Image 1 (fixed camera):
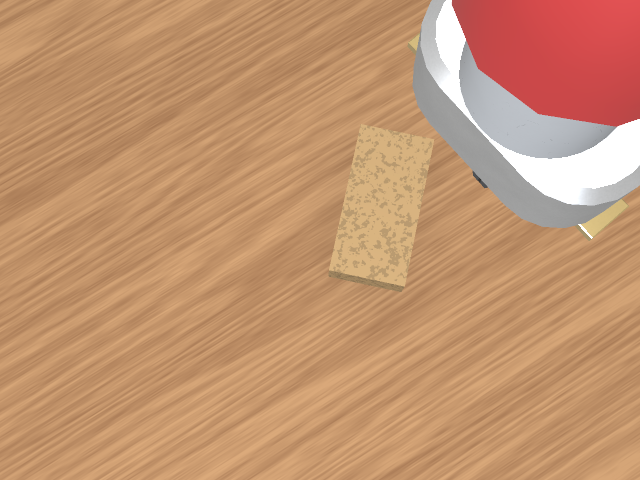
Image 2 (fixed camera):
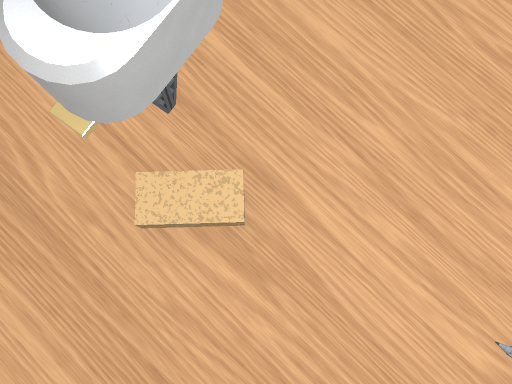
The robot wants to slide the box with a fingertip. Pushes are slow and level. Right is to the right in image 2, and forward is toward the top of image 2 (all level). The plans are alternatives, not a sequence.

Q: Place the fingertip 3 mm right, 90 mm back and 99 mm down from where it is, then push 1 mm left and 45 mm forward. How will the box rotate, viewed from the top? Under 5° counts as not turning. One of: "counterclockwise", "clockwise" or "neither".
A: neither

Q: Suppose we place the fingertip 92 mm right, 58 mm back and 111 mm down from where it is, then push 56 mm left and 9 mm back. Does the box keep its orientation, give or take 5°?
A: No.

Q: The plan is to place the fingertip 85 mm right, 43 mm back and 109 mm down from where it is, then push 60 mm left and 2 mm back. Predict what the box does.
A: It slides along with almost no turn.

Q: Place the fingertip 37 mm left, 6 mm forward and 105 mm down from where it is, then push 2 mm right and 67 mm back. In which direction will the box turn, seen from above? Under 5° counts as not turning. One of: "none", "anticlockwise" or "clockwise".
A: anticlockwise

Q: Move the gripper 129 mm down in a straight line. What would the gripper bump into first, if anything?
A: The table
